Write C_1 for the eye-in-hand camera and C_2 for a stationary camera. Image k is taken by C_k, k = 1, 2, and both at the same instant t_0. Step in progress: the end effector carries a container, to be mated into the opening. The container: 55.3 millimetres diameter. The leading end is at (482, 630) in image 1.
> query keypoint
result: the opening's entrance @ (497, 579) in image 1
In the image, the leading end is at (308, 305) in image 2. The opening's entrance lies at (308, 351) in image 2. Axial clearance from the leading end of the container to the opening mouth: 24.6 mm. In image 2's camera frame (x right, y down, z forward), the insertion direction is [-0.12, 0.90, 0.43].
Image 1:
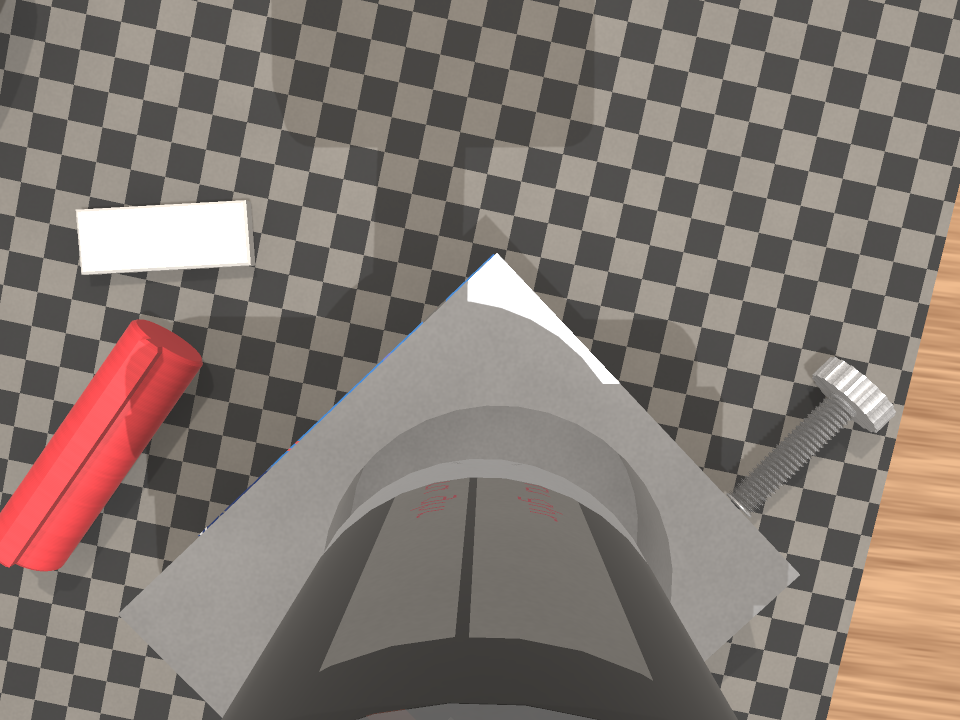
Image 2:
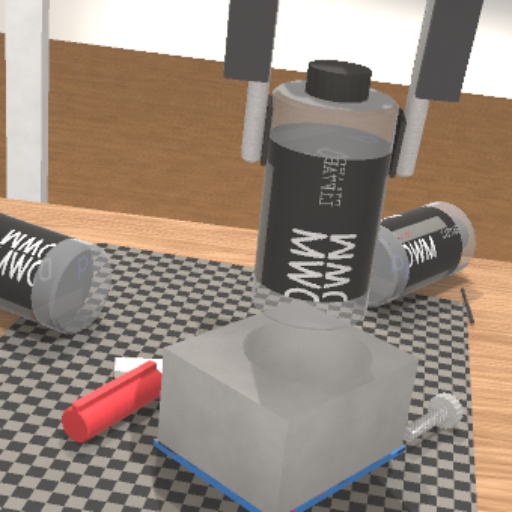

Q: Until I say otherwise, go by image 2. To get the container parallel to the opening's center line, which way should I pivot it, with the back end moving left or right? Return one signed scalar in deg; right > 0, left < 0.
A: 0

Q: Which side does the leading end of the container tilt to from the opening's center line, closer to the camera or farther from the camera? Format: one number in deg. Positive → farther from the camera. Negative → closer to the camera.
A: 0

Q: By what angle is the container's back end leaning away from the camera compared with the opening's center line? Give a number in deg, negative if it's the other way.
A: 0
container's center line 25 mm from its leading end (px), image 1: (481, 705)
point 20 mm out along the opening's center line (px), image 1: (499, 619)
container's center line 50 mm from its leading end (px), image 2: (321, 207)
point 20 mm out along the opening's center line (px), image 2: (313, 314)
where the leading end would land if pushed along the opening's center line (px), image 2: (302, 350)
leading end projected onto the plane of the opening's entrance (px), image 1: (482, 579)
